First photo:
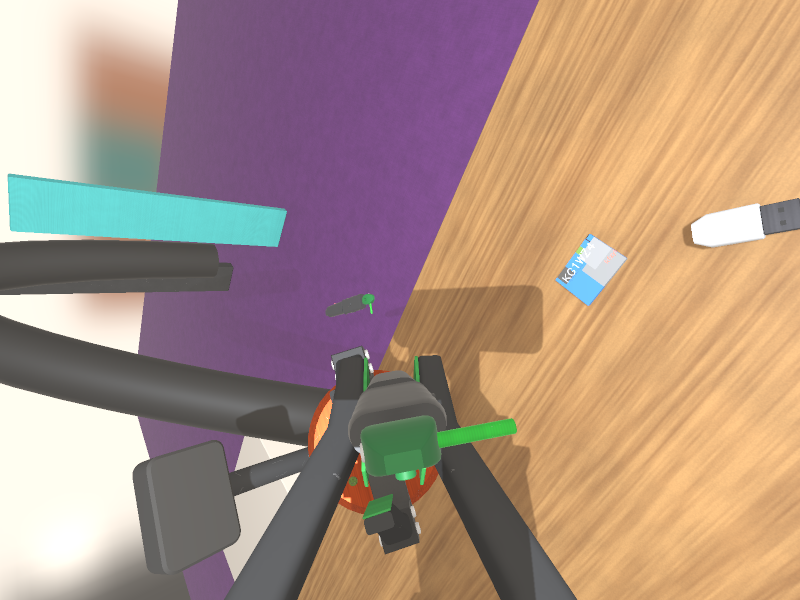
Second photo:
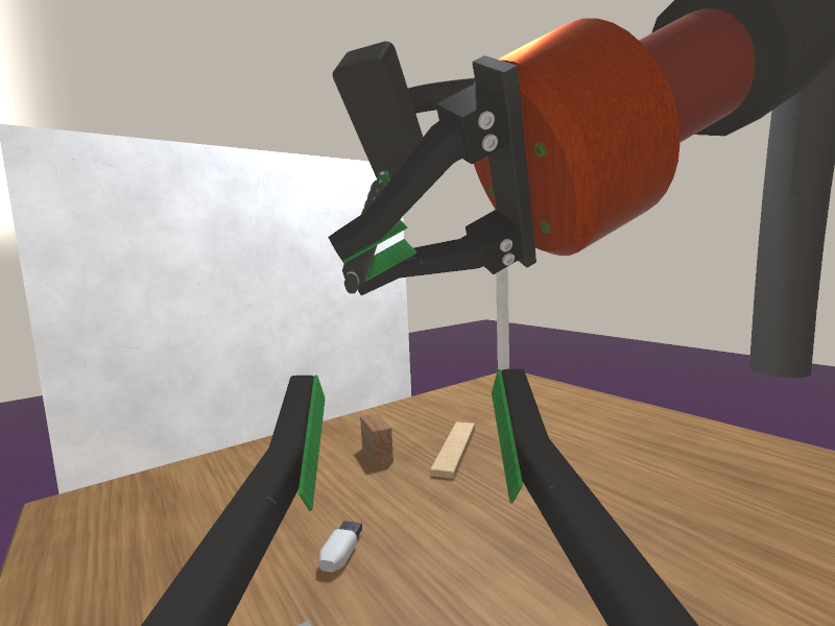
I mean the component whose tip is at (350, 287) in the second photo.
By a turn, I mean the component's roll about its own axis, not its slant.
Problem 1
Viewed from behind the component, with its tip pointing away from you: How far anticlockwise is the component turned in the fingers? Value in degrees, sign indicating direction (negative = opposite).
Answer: +8

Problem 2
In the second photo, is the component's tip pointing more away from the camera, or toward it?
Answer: Toward

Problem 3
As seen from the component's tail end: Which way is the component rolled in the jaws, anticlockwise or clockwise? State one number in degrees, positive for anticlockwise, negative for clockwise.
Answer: +8

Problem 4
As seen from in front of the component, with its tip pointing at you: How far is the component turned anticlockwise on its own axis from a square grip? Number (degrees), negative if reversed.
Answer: -8

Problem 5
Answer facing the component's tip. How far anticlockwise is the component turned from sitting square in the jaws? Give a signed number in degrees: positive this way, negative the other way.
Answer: -8
